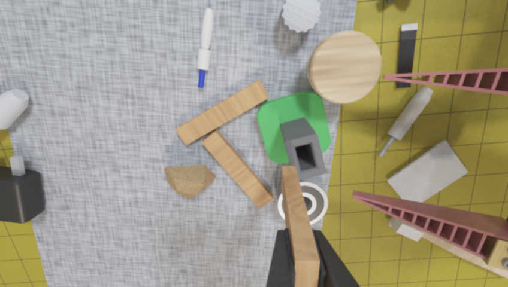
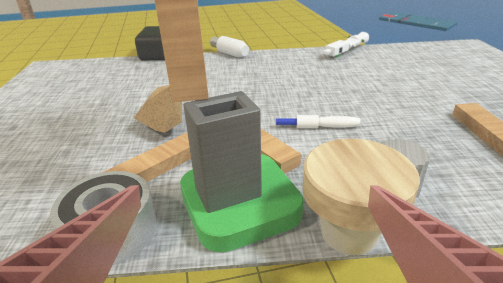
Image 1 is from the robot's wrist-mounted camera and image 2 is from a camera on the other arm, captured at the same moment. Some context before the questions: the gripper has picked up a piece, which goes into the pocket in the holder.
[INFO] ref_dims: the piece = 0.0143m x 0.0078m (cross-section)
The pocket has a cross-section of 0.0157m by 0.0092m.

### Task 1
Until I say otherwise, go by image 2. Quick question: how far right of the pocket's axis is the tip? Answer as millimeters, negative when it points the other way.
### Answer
-11.6
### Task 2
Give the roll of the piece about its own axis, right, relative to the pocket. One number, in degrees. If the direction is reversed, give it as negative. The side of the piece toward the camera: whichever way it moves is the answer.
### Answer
-16
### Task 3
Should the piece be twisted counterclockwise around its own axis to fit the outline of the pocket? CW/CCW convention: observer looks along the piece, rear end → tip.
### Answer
yes
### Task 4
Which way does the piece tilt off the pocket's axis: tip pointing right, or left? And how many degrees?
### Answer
1° right
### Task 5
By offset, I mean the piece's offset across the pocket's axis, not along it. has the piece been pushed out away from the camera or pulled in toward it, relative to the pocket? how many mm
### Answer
pushed out away from the camera, 10.2 mm
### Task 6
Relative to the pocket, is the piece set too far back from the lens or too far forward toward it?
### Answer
Too far back from the lens, 10.2 mm.
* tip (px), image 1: [288, 176]
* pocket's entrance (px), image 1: [305, 158]
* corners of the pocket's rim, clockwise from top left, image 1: [294, 148], [310, 143], [316, 168], [301, 172]
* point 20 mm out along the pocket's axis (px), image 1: [312, 172]
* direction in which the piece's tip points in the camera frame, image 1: [0.03, -0.32, 0.95]
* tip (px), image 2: [190, 96]
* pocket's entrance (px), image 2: [221, 105]
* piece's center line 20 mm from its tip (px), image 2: [183, 48]
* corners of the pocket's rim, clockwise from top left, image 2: [198, 105], [235, 97], [244, 106], [205, 115]
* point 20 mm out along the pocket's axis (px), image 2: [217, 56]
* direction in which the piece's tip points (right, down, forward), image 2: [0.04, 0.85, 0.53]
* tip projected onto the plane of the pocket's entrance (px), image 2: [190, 97]
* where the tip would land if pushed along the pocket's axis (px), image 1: [288, 176]
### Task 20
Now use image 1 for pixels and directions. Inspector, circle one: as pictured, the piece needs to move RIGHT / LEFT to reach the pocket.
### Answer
Right
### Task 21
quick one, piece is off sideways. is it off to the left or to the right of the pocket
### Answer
to the left
